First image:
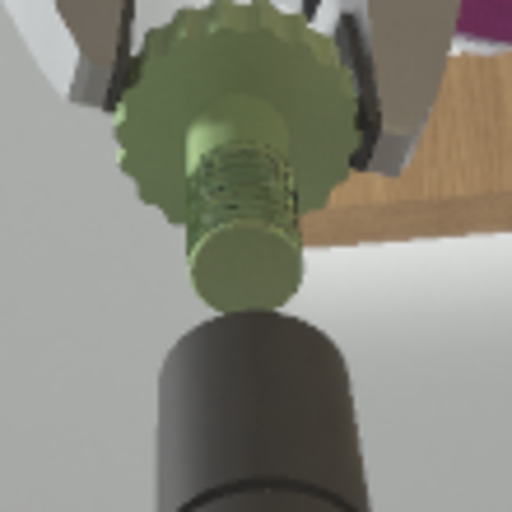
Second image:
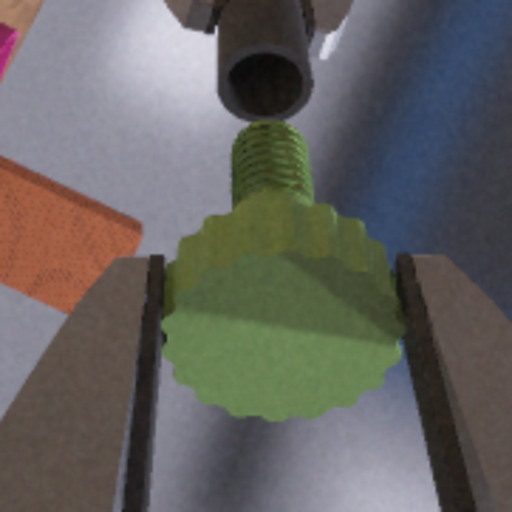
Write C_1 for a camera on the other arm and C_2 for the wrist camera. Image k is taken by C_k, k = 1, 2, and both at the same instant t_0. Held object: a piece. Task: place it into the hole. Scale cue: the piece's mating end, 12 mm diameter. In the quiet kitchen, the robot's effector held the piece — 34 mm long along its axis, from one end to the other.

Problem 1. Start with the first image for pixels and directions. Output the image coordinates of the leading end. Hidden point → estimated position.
[246, 272]
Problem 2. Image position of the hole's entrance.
[253, 386]
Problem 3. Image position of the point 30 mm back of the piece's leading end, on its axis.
[236, 118]
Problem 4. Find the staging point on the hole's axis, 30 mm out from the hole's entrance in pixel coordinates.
[241, 196]
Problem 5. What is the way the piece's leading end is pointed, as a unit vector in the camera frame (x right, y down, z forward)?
[0.00, 0.43, -0.90]
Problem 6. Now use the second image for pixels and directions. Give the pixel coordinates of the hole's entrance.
[264, 85]
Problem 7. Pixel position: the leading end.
[269, 148]
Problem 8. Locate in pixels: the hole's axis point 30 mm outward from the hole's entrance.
[273, 213]
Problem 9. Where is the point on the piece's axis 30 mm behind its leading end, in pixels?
[280, 313]
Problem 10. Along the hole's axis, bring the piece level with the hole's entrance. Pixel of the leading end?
[264, 85]
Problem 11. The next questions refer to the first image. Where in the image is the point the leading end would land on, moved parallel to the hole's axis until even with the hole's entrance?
[253, 386]
